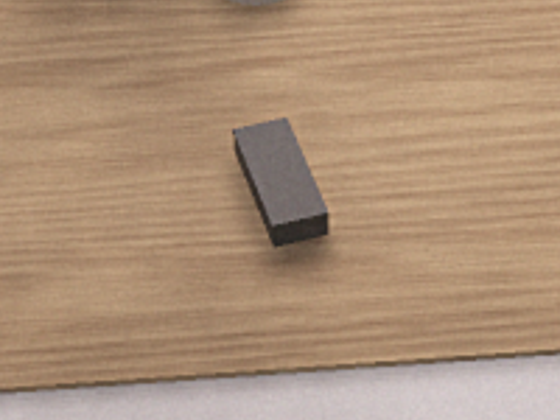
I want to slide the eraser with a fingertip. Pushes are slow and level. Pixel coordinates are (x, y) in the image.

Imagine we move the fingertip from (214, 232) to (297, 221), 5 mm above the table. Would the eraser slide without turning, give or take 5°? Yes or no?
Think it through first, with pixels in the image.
In the image, it goes mostly right.
The center of mass is at (280, 181).
The push's line passes below the center of mass.
Pushing right, below the center of mass, turns it counterclockwise.
Answer: No
